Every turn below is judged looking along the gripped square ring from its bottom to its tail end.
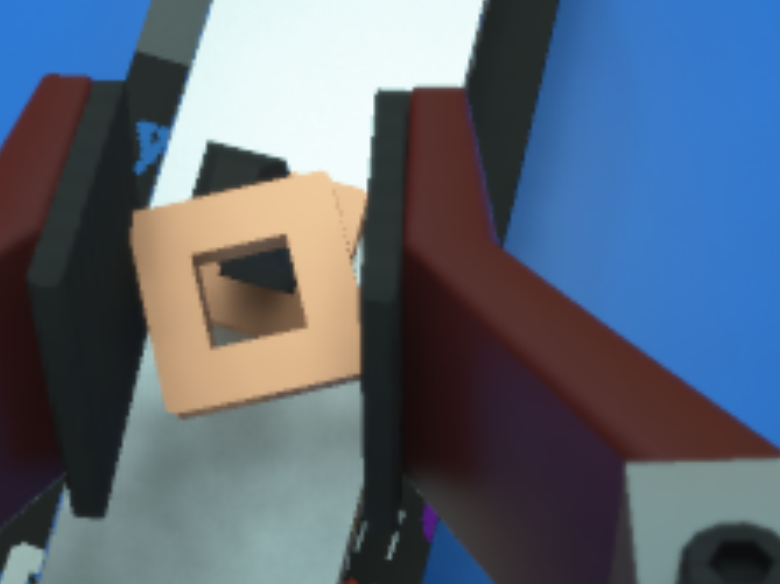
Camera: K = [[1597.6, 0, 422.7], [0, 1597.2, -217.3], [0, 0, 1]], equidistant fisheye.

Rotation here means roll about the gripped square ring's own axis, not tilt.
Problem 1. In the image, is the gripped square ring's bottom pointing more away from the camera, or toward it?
away

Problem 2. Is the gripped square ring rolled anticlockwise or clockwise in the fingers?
clockwise

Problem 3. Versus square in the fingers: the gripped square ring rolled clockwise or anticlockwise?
clockwise
